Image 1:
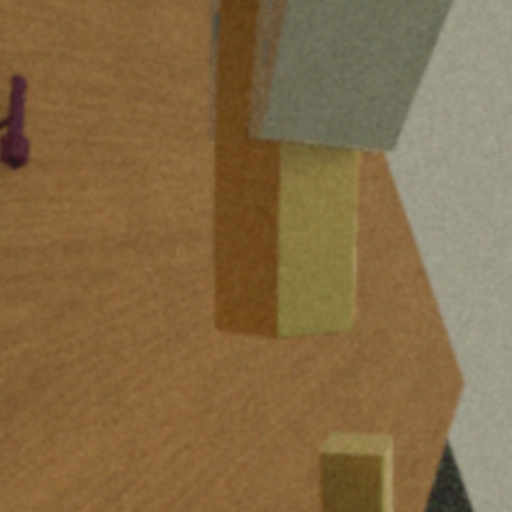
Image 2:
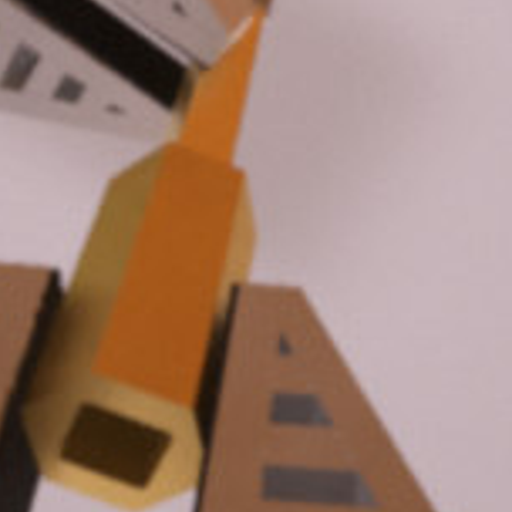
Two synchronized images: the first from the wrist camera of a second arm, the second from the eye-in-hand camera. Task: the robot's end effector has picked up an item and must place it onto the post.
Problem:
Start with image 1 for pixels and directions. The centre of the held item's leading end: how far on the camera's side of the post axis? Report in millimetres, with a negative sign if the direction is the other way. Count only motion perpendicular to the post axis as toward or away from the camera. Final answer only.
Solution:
0.2
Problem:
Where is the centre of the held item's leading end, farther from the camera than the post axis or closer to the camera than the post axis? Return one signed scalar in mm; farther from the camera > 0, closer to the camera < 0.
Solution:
-0.2
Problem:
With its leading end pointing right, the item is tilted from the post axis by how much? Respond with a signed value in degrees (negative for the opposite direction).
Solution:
-1
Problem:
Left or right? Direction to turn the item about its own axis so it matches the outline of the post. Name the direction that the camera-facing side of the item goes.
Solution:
left
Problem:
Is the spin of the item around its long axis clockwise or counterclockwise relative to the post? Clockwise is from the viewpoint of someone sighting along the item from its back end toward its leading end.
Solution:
counterclockwise
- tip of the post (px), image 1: [356, 443]
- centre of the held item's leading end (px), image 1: [286, 324]
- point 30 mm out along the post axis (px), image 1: [359, 125]
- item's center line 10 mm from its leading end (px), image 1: [288, 215]
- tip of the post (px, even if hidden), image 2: [186, 191]
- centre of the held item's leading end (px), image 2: [184, 206]
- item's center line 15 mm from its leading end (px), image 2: [153, 313]
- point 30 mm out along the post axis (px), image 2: [130, 394]
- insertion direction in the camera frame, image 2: [0.12, -0.45, 0.88]
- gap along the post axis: 11.8 mm
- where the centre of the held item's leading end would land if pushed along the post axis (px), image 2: [202, 139]
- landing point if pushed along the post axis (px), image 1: [289, 445]
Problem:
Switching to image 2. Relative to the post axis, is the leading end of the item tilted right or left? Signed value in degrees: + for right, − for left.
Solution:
1
